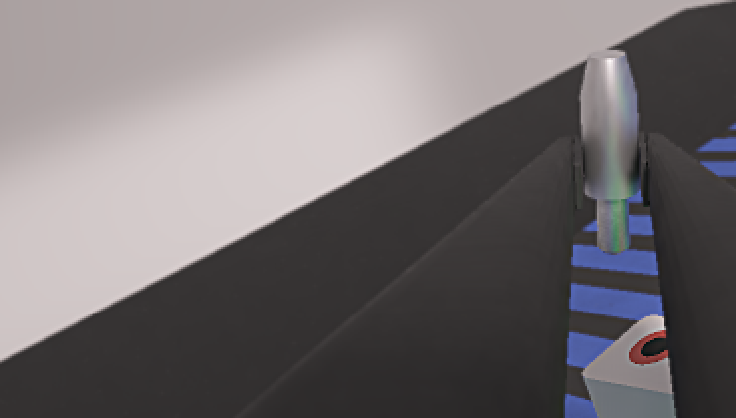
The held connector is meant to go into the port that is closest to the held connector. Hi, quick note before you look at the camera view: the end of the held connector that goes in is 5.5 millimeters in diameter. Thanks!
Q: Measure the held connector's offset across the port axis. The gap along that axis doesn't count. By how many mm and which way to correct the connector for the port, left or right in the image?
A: 1.2 mm right
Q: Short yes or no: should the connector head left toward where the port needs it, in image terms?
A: No
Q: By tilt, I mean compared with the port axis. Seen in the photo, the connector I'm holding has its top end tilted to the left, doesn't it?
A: No
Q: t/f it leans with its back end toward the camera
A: true
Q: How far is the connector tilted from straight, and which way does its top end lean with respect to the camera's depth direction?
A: 6 degrees, top end toward the camera
